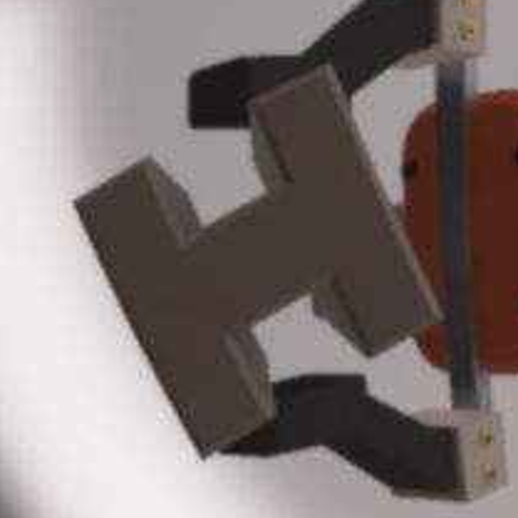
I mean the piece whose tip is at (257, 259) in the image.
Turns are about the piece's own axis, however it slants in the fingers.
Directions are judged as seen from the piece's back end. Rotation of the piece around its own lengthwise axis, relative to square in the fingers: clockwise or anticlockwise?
Clockwise
